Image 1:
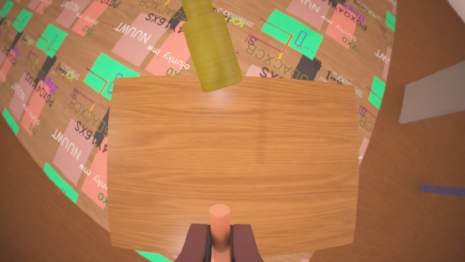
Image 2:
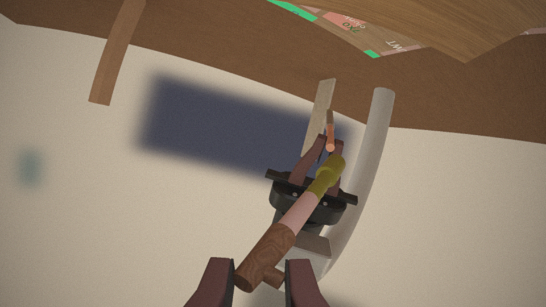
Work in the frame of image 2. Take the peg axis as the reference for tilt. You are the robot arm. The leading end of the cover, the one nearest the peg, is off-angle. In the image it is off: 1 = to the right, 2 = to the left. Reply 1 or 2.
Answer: 1

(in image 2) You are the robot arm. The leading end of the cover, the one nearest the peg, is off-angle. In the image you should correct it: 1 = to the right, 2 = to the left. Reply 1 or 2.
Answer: 2

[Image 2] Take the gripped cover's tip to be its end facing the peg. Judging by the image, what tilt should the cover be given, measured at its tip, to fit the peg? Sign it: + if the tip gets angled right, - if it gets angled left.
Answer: -17°

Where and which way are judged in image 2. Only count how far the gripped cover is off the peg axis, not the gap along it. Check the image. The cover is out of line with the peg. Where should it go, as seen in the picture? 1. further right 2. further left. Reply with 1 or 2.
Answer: 2

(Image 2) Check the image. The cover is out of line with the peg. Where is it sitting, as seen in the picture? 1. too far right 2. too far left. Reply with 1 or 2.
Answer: 1

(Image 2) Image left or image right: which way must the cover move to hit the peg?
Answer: Image left

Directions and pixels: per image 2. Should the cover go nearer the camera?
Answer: No

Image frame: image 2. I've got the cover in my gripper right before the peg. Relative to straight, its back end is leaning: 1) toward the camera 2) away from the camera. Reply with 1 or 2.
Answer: 1

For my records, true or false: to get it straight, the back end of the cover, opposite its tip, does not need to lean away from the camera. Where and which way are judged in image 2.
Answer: False

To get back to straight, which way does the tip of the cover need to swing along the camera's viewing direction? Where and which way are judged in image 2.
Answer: Toward the camera
